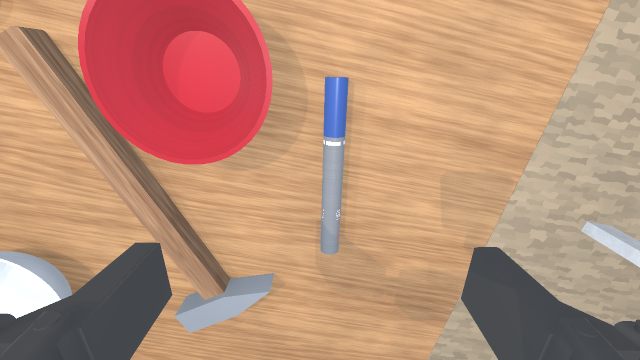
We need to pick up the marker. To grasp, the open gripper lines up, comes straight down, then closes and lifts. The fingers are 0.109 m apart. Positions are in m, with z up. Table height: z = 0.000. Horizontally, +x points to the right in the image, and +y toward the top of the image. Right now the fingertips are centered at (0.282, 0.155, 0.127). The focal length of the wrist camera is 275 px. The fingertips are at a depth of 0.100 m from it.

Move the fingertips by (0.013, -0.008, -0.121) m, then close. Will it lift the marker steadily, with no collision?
Yes.
